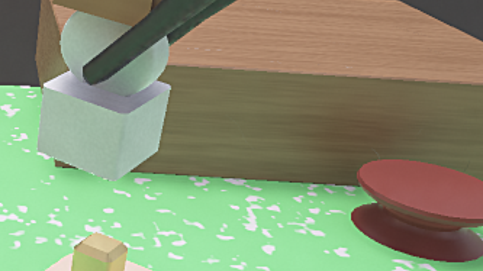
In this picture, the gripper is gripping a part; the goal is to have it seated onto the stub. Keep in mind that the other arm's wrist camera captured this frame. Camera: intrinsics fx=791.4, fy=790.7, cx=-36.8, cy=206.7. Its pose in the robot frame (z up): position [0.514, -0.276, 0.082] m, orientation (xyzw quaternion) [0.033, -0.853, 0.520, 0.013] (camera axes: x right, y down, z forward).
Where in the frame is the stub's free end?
[101, 242]
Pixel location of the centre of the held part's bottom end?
[97, 150]
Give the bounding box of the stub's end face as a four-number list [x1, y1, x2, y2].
[81, 231, 122, 253]
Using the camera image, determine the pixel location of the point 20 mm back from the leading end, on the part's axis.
[110, 64]
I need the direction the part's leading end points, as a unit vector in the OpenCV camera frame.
[-0.05, 0.84, 0.54]
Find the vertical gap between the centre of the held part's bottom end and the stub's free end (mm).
21.1
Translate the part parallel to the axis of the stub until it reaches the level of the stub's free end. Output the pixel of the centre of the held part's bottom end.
[85, 234]
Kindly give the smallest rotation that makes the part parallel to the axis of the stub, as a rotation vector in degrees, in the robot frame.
[5, 0, 0]
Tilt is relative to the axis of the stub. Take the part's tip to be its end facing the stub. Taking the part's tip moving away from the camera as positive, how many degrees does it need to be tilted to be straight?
-5.1°
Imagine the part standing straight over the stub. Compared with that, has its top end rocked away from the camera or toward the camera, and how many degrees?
Toward the camera, 5.1 degrees.
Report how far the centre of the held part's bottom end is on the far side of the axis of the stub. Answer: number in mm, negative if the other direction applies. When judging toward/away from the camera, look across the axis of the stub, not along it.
2.4
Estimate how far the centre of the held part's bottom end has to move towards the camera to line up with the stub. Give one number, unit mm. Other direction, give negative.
2.4
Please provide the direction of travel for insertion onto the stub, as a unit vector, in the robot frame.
[0.00, 0.00, -1.00]
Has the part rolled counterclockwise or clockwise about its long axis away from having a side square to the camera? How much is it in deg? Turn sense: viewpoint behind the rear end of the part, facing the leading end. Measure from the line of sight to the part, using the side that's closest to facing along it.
27.1 degrees clockwise
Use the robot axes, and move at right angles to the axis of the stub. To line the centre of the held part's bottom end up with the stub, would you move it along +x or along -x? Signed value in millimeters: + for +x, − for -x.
-3.6
